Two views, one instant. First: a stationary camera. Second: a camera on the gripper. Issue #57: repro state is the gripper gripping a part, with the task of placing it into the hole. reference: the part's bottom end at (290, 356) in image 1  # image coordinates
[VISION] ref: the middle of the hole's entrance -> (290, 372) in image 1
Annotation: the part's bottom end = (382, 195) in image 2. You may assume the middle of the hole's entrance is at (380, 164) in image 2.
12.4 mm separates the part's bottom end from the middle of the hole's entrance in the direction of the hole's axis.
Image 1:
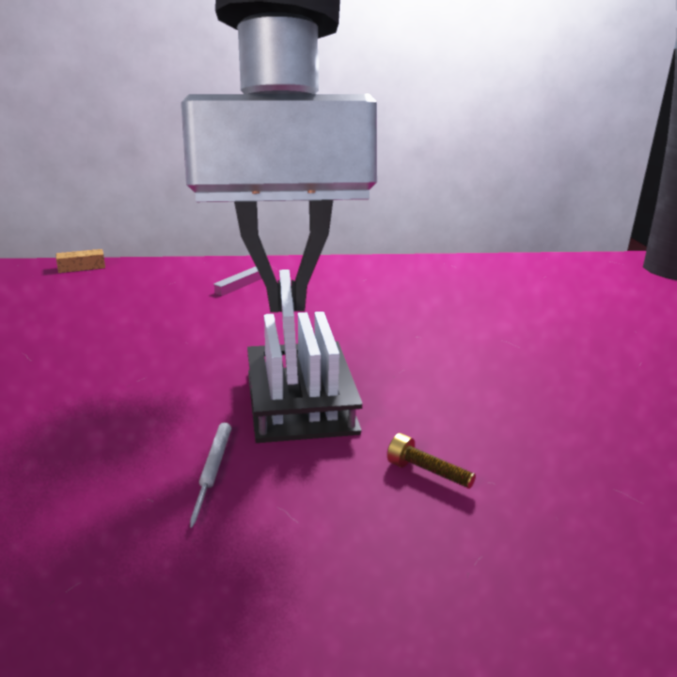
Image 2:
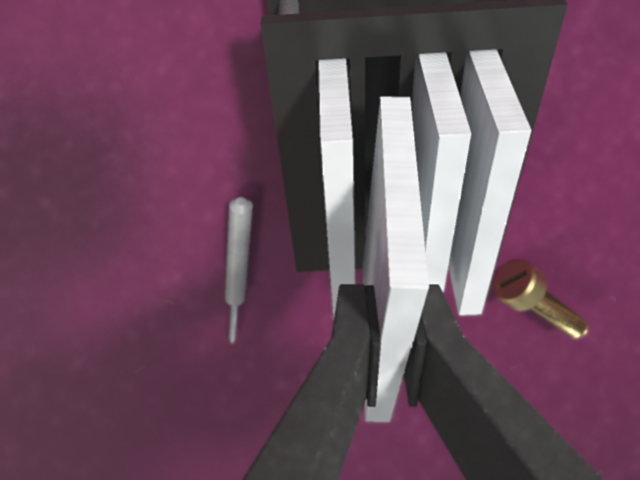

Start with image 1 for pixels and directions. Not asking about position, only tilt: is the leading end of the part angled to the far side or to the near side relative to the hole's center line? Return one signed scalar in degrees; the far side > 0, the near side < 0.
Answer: 5
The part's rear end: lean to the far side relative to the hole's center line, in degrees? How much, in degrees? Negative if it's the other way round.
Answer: -5
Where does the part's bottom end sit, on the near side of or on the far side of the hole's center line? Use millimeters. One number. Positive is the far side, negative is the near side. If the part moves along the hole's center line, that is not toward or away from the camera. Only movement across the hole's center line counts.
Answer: -0.1
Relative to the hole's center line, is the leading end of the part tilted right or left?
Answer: right
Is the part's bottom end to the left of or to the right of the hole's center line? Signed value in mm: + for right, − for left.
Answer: -0.4
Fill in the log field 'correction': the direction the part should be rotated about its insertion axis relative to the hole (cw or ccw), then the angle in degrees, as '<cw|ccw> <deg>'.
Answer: ccw 3
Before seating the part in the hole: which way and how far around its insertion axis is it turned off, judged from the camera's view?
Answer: clockwise 3°
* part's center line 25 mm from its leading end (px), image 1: (288, 325)
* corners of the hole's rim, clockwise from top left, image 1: (280, 350), (291, 350), (303, 397), (289, 398)
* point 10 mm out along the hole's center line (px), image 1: (290, 359)
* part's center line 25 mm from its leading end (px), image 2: (385, 272)
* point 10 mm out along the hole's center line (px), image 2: (383, 188)
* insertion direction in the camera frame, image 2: [-0.01, -0.74, 0.67]
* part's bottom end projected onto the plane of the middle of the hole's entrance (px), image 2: (378, 164)
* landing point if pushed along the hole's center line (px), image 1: (290, 372)
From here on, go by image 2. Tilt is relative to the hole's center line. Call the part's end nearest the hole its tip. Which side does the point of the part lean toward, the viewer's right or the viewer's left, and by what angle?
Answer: The viewer's right, 3°
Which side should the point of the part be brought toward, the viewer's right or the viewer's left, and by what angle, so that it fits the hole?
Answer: The viewer's left, 3°
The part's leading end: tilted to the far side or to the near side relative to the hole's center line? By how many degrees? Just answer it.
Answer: 4° to the near side
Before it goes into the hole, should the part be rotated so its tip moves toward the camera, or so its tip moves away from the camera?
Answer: It should be rotated so its tip moves away from the camera.
